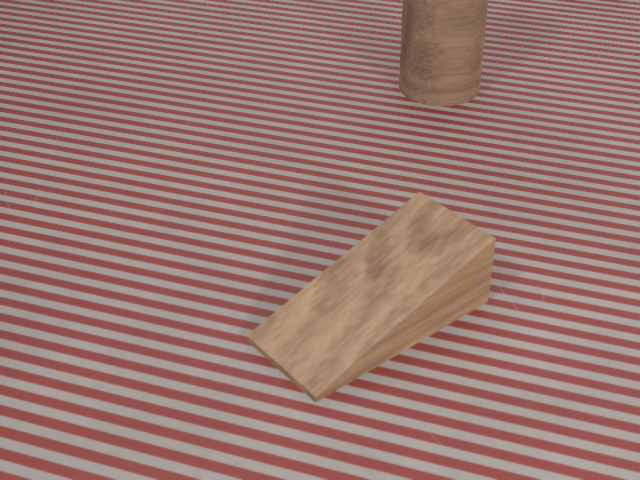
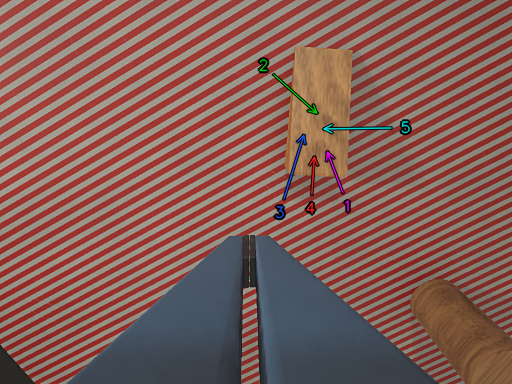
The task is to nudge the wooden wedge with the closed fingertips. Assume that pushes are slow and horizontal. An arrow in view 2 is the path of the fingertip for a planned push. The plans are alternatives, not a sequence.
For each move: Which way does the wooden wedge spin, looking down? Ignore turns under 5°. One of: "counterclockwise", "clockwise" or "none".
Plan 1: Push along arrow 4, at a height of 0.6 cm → none
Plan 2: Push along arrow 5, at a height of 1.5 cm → none
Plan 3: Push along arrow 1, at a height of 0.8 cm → none
